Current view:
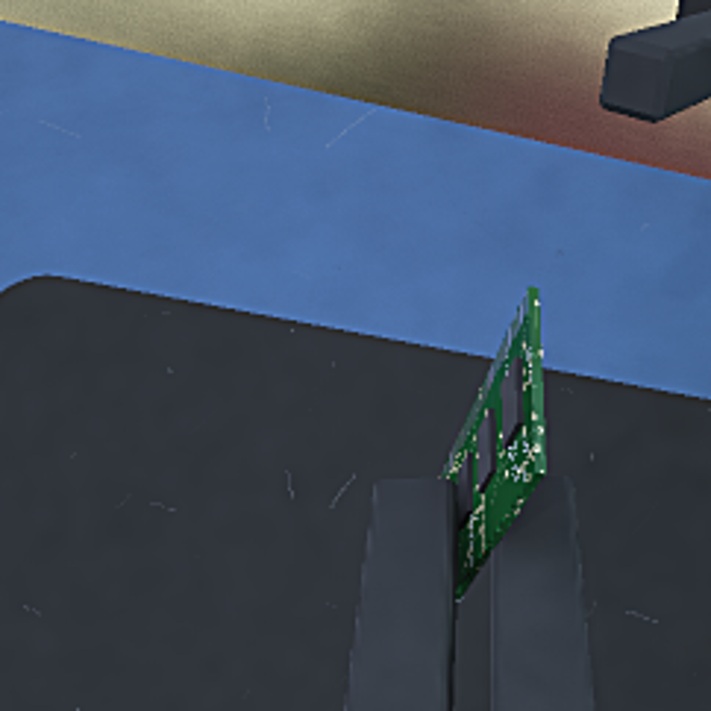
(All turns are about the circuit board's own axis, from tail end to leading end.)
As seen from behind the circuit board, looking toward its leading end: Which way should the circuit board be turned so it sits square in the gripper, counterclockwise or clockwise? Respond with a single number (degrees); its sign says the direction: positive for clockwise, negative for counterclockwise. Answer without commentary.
-17

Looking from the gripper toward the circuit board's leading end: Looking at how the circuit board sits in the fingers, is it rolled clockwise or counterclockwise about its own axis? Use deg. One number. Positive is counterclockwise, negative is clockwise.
-17

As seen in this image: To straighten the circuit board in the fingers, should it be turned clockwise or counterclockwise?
counterclockwise
